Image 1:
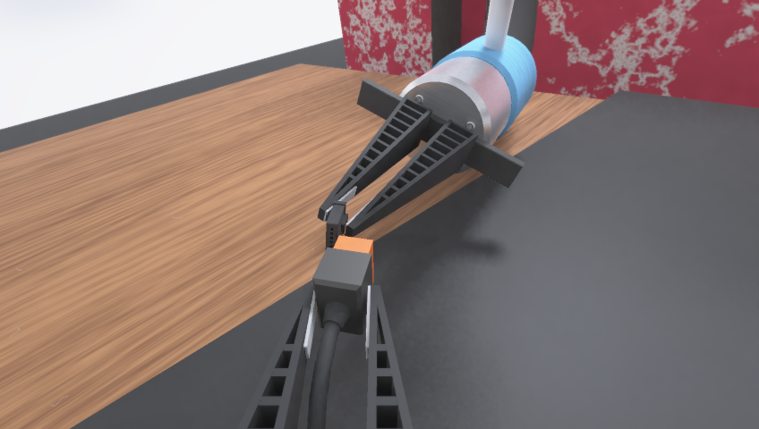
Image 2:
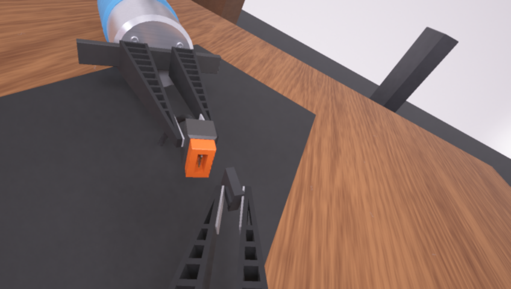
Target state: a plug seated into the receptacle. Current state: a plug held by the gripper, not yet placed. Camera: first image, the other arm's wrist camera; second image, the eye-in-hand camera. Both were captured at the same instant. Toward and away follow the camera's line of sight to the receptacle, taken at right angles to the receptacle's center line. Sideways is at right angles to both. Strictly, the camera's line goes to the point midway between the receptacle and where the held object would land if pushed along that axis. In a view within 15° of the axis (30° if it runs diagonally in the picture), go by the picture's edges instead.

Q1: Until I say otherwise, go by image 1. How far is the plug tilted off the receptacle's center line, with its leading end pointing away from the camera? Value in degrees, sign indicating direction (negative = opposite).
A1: -8
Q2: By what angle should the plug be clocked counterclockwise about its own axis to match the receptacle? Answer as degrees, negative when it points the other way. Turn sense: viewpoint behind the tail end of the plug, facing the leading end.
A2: -4
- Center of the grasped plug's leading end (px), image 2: (227, 174)
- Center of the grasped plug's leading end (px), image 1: (331, 237)
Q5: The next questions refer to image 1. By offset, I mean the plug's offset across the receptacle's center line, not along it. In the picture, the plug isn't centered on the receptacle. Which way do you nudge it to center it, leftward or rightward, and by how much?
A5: Rightward, 11.9 mm
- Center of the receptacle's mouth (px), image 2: (200, 164)
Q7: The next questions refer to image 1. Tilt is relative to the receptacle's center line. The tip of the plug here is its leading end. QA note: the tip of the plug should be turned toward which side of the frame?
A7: Left
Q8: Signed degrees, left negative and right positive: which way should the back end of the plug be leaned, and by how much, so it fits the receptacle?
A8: +4°
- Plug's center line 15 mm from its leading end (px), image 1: (338, 218)
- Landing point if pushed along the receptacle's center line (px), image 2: (224, 163)
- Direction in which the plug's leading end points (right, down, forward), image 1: [-0.10, 0.50, -0.86]
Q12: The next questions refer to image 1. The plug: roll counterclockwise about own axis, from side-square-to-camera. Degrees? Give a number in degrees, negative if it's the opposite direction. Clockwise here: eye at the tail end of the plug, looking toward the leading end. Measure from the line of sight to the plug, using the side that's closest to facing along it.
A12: -15
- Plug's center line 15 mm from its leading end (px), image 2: (235, 200)
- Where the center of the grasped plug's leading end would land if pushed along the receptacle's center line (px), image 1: (324, 252)
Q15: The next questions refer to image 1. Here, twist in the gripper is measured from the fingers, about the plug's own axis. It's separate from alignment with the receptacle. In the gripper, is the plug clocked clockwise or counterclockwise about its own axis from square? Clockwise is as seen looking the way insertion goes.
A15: Clockwise
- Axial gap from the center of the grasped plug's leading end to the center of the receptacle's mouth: 8.2 mm
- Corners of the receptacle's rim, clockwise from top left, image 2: (197, 154), (208, 154), (203, 173), (193, 173)
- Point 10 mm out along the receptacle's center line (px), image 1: (364, 241)
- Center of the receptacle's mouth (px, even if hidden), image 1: (357, 258)
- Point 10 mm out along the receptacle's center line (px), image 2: (203, 178)
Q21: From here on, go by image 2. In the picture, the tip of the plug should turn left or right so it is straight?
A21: right
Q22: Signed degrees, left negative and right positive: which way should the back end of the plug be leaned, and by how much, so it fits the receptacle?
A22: -4°
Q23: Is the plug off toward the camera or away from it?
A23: away
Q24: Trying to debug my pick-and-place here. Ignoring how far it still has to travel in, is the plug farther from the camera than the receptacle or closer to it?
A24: Farther
